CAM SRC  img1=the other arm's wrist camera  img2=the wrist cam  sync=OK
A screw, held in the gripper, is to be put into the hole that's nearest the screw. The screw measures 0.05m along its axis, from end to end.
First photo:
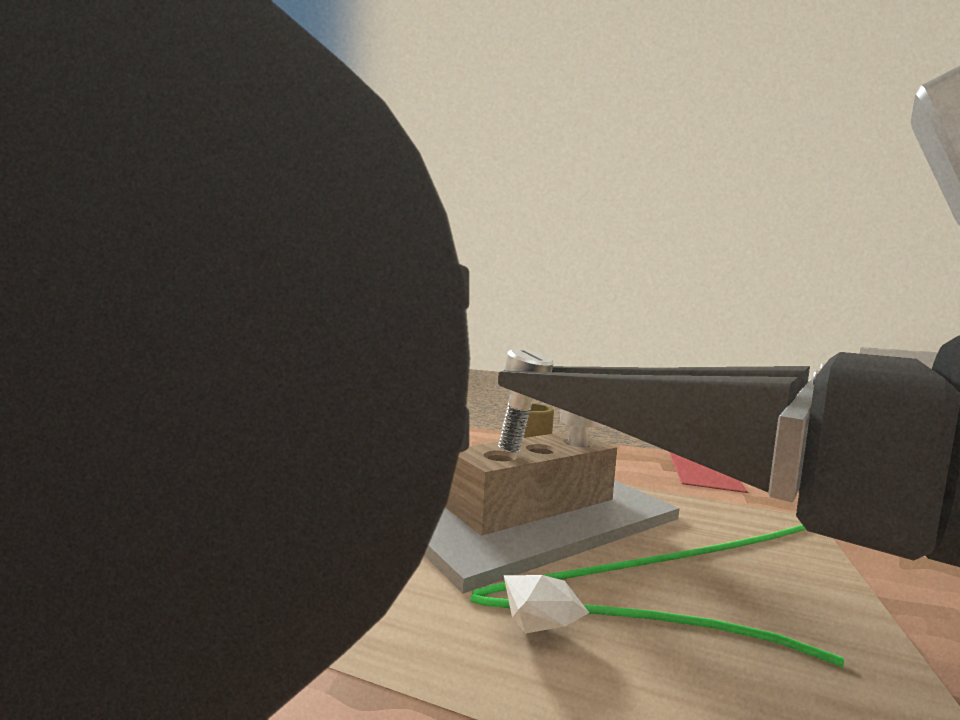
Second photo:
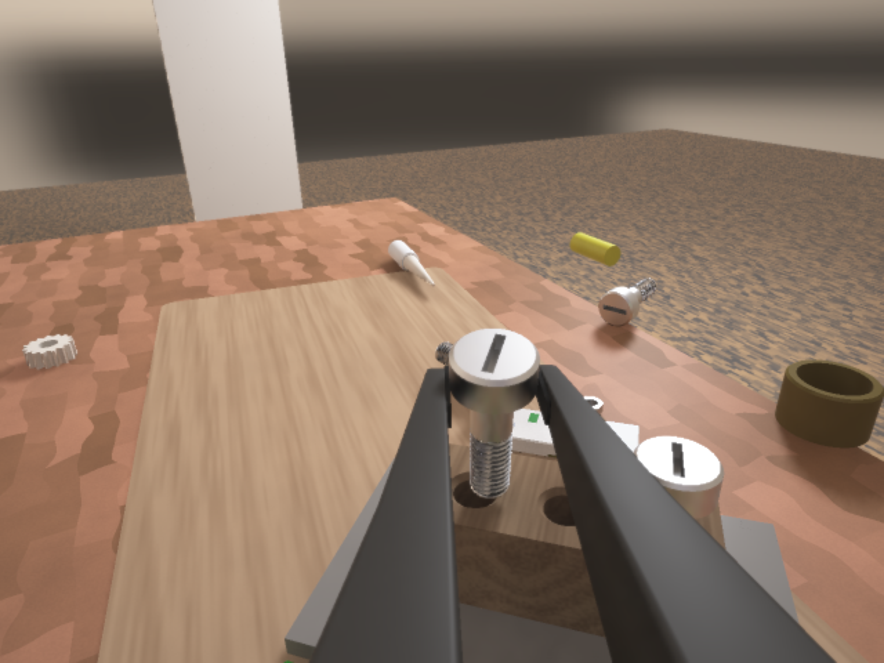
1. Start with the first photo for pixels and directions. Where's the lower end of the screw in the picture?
(509, 448)
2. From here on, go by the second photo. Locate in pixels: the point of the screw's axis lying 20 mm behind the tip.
(491, 436)
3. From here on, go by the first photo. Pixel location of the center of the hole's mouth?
(500, 455)
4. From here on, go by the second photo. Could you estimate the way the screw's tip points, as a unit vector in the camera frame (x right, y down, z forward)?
[0.02, 0.80, 0.60]
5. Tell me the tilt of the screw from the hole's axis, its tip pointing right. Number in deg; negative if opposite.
-1
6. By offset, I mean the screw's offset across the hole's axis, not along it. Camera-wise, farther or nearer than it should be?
Nearer
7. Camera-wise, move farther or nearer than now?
Farther
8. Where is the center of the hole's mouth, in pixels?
(475, 488)
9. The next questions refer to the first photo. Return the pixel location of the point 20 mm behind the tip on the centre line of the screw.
(517, 412)
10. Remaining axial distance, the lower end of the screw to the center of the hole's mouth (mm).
3.7 mm
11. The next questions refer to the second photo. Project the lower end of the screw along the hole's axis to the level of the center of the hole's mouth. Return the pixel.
(489, 493)
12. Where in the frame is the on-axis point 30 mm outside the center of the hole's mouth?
(475, 404)
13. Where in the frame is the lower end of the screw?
(489, 483)
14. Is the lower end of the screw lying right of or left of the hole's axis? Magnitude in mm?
4.3 mm right
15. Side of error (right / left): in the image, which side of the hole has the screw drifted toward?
Right
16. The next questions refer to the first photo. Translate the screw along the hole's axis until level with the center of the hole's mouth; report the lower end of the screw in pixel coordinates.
(508, 455)
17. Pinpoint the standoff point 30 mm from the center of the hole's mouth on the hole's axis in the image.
(503, 397)
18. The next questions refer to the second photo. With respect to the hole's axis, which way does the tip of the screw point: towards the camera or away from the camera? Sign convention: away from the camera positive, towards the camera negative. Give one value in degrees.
+11
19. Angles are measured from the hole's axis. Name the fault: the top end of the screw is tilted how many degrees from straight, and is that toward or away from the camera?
11 degrees toward the camera
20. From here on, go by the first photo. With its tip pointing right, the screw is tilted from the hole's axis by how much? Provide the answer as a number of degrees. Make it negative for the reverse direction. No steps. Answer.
-9
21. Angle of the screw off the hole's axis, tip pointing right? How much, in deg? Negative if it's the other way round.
-9
